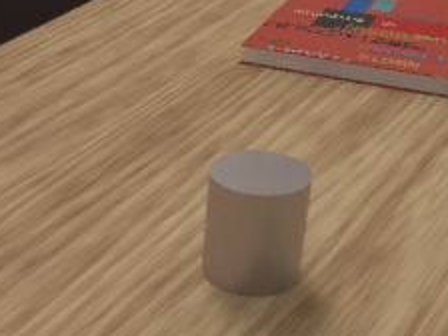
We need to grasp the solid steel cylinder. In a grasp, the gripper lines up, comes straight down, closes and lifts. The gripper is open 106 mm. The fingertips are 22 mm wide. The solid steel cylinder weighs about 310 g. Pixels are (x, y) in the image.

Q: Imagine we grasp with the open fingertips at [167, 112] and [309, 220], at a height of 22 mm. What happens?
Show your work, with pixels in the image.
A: Way in: a finger hits the solid steel cylinder at [291, 184].
Answer: A finger hits the solid steel cylinder on the way in.
